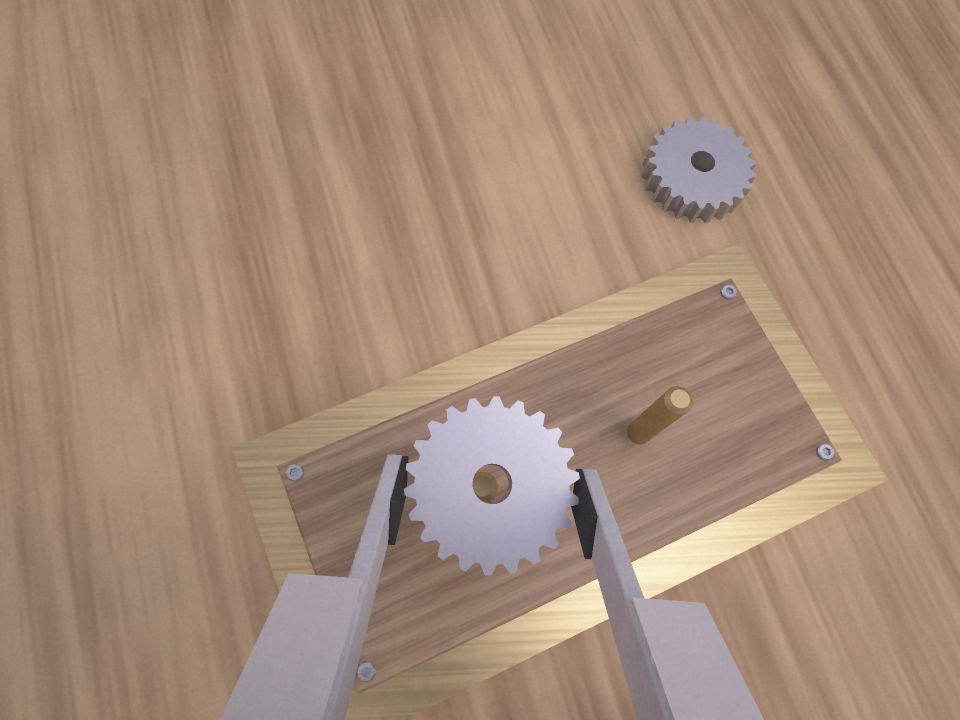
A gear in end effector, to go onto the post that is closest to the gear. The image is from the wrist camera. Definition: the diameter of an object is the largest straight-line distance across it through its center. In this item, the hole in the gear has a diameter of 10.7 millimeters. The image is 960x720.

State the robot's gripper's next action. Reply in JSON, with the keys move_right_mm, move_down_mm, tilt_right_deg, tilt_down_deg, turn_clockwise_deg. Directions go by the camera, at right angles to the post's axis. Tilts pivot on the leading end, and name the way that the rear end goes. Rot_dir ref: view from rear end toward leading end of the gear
{"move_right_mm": -1.8, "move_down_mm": -0.2, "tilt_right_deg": 0, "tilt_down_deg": -9, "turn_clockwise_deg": 0}
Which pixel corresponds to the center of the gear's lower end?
(489, 483)
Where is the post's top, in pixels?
(482, 486)
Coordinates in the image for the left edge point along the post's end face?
(472, 486)
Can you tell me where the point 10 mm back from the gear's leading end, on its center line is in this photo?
(492, 483)
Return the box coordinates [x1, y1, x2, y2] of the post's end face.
[472, 475, 492, 496]
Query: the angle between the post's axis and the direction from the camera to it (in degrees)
9°
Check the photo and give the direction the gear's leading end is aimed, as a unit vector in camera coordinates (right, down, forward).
[-0.04, 0.18, 0.98]
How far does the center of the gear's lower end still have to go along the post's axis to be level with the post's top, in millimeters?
Unclear when looking along the axis: about 0 to 20 mm. A side view would help.
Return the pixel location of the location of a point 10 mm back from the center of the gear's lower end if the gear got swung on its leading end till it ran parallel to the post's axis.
(492, 478)
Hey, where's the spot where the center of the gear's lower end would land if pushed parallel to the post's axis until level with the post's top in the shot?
(488, 486)
